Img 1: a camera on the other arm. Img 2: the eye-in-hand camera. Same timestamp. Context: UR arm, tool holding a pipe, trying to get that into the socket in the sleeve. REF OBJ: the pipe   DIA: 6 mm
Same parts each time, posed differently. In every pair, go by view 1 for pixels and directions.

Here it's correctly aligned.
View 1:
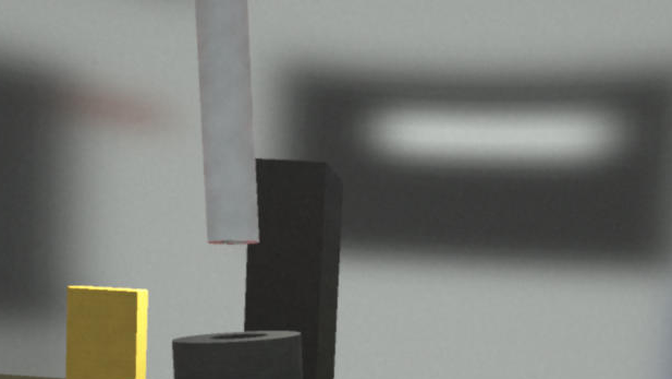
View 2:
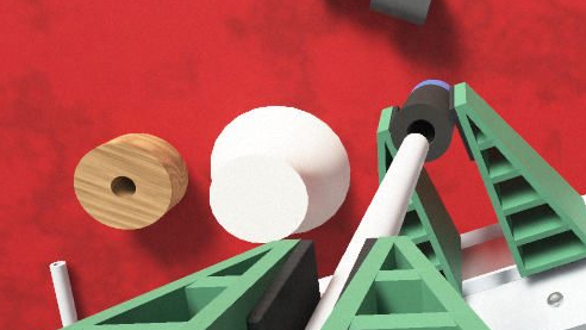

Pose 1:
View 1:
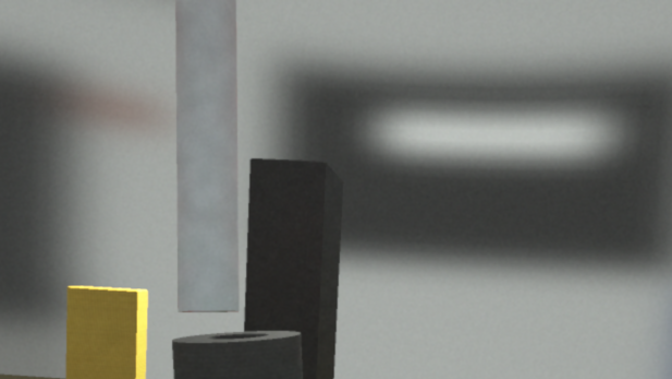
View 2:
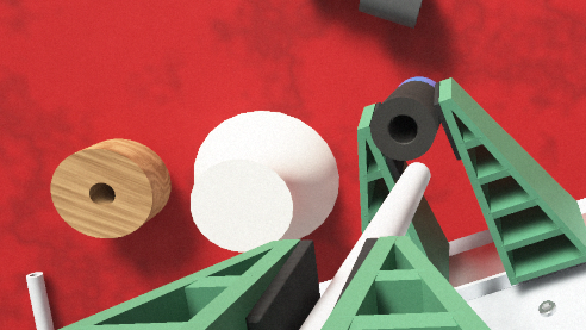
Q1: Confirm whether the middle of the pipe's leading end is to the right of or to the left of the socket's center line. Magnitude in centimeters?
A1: 0.30 cm left
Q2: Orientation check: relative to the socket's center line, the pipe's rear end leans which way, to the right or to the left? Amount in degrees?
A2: 2 degrees right
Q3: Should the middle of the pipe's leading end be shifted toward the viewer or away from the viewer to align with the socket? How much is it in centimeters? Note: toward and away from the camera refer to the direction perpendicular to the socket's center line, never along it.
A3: 1.02 cm away
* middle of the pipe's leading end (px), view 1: [209, 311]
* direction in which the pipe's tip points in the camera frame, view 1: [0.01, 1.00, -0.02]

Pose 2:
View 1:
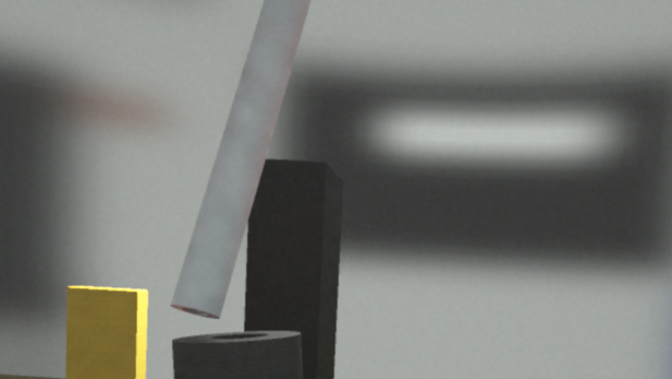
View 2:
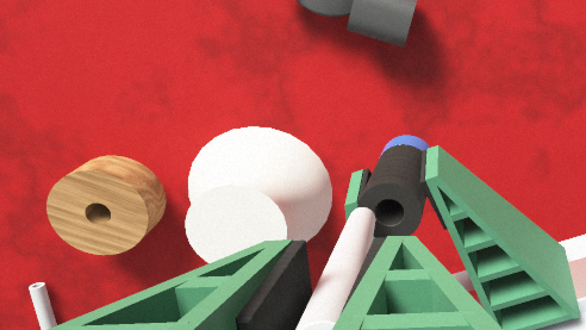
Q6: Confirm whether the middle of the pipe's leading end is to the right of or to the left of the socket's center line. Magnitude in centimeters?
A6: 0.49 cm left
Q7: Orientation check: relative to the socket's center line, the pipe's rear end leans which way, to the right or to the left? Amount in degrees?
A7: 18 degrees right
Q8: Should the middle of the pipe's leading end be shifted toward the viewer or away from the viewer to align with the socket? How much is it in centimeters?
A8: 0.31 cm toward
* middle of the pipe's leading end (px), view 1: [195, 312]
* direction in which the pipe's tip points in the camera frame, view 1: [-0.22, 0.96, -0.19]

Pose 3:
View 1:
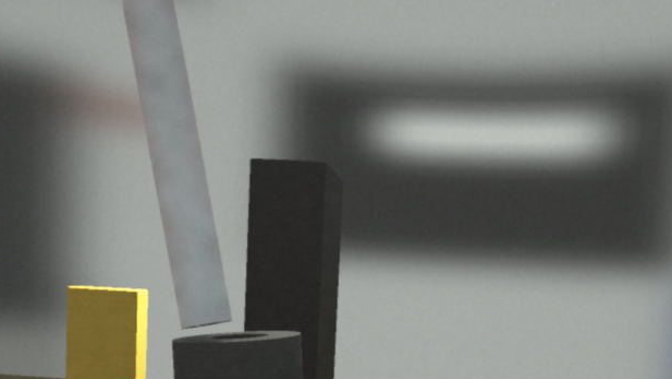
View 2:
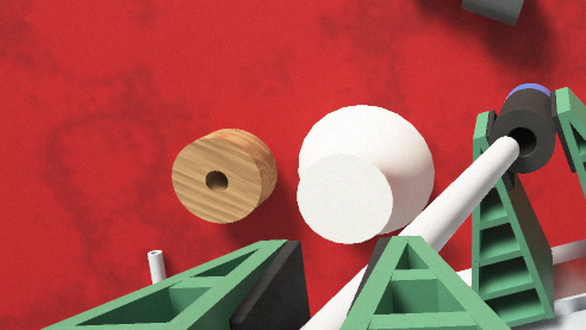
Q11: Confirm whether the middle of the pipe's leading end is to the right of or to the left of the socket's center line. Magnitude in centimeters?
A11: 0.35 cm left
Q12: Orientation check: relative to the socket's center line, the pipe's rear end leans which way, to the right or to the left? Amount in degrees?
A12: 7 degrees left
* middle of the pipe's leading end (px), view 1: [207, 324]
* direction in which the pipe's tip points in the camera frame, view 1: [0.18, 0.98, 0.01]

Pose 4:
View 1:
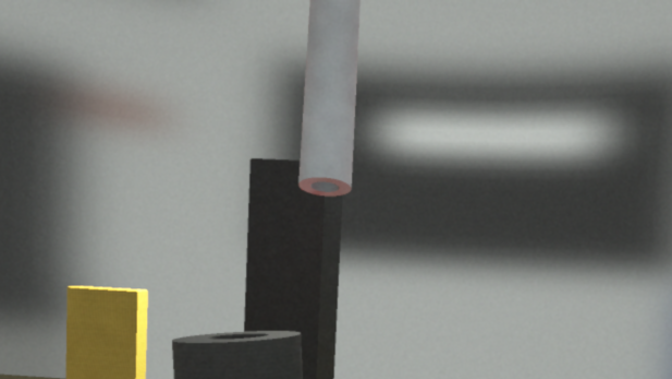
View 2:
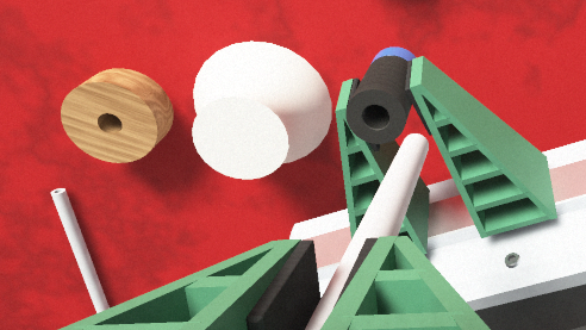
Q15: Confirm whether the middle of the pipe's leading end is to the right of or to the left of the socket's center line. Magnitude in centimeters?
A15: 1.09 cm right
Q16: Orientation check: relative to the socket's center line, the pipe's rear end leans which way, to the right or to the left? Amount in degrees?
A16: 6 degrees right
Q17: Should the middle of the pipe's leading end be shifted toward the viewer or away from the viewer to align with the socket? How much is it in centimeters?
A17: 0.55 cm away
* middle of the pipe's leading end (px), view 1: [325, 187]
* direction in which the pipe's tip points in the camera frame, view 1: [-0.04, 0.99, -0.12]
